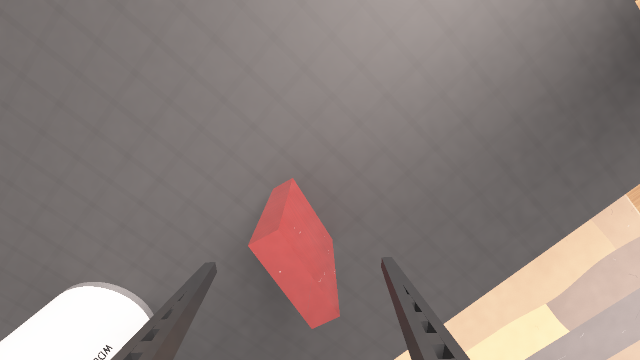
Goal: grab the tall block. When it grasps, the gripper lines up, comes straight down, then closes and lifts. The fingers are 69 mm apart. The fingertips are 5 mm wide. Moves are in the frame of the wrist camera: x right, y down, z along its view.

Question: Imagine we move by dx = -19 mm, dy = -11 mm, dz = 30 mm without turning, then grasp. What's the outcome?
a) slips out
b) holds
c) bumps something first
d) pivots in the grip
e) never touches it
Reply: b

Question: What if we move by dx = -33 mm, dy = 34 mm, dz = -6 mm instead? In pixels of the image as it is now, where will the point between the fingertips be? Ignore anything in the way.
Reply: (214, 355)

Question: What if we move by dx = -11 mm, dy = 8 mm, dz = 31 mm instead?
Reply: (283, 261)

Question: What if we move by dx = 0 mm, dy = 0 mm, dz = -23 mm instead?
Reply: (293, 286)

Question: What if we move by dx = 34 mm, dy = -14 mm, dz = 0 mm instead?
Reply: (379, 231)

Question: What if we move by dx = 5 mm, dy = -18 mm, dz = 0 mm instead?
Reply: (310, 221)

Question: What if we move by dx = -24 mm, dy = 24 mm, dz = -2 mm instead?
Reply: (241, 325)

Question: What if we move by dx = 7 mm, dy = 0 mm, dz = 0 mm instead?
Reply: (315, 264)

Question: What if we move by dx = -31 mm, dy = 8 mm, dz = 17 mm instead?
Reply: (236, 269)
